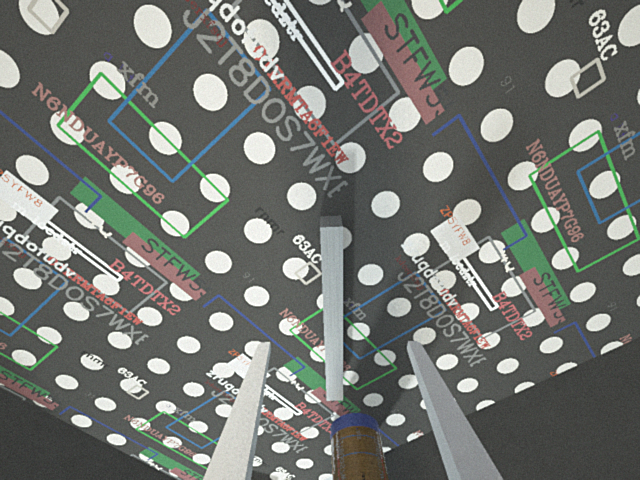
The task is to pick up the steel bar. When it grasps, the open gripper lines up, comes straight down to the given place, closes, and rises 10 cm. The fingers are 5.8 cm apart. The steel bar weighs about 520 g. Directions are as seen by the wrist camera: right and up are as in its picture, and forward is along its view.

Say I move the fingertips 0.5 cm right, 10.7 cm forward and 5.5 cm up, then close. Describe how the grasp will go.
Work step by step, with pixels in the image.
Open fingertips: [298, 226] and [374, 226]
Their height above the table: 1.1 cm
Way in: clear.
The fingers overlap it by 1.0 cm from their tips.
Width at the pads: 1.6 cm
Once gripped, the pads press on it head-on.
Weight: about 520 g
Center of mass: [332, 319], 9.3 cm horizontally from the middle of where it's gripped
That's more twist than the pads can resist.
Answer: It swings in the fingers, since they grip too far from its center of mass.

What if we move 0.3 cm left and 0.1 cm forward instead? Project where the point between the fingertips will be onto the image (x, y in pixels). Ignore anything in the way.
[332, 344]
